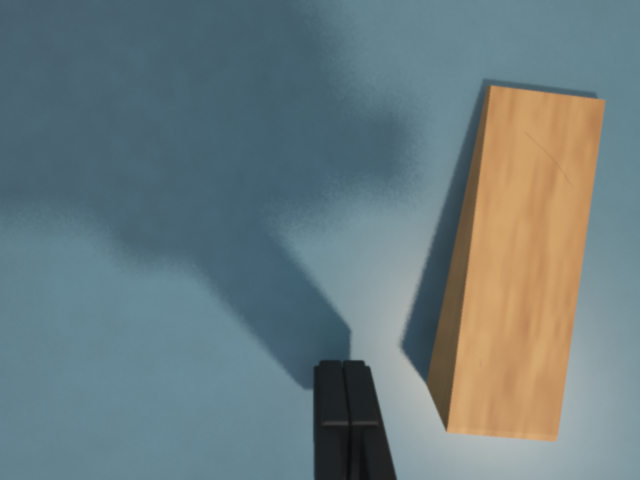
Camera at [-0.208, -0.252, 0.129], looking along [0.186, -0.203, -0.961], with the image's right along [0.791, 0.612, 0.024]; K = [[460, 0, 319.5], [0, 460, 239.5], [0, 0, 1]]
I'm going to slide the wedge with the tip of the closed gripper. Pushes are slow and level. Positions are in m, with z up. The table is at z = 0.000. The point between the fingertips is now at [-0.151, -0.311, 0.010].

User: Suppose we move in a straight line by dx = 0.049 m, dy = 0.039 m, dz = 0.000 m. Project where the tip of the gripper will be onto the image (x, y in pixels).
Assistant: [549, 386]

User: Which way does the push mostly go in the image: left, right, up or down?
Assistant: right

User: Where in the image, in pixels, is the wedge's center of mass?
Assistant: [507, 301]

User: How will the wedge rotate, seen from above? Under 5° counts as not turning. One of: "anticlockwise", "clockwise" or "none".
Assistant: anticlockwise
